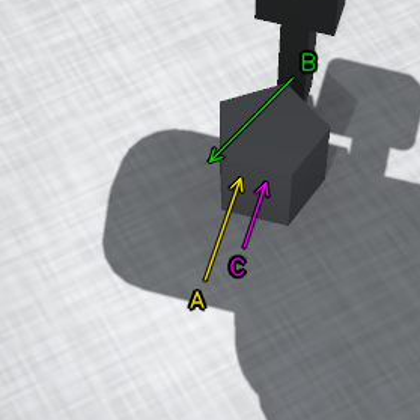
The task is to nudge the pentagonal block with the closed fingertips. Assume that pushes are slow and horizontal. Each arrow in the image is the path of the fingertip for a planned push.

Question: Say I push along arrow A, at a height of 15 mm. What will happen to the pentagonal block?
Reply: It slides, and turns clockwise by about 5° (seen from above).
